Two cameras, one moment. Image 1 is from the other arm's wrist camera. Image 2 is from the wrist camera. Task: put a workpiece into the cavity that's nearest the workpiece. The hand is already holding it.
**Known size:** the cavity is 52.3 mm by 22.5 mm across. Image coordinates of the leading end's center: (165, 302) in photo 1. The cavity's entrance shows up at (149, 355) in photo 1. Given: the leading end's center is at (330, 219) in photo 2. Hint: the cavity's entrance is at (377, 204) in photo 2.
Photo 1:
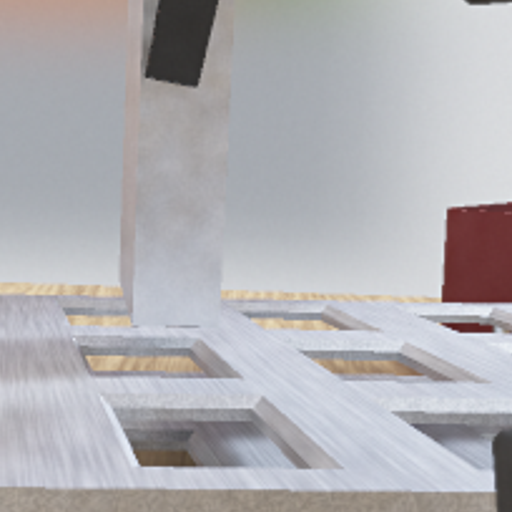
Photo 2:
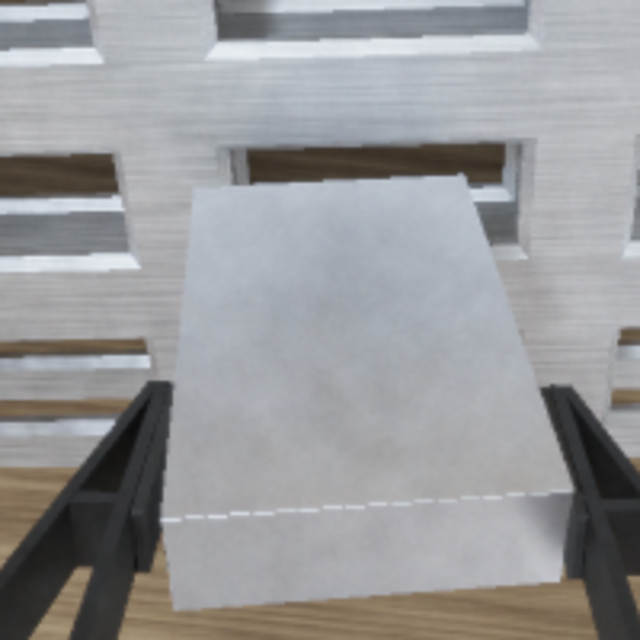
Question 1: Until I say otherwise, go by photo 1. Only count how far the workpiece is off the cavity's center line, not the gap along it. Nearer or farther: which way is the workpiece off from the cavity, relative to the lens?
Farther

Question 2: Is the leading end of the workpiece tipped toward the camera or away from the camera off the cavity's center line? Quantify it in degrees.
Away, 5°

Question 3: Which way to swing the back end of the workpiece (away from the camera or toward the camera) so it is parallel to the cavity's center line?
Away

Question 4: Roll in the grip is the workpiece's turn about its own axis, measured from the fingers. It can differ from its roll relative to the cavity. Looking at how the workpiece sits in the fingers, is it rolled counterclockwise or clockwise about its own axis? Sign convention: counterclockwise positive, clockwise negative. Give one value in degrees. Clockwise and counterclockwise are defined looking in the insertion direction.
0
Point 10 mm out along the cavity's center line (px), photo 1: (151, 301)
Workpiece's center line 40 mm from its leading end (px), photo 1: (173, 90)
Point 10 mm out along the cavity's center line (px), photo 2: (378, 238)
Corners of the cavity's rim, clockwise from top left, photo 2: (227, 155), (525, 147), (519, 251), (239, 258)
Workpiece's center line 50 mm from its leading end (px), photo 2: (358, 452)
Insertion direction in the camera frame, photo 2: [0.02, -0.47, 0.88]
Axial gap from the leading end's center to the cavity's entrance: 9.1 mm
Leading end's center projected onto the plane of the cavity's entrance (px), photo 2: (331, 189)
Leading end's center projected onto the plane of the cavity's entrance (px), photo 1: (163, 349)

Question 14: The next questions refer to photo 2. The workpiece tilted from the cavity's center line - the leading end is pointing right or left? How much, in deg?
Left, 5°

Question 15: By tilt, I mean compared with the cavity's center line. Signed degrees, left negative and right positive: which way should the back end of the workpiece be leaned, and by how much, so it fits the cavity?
-5°
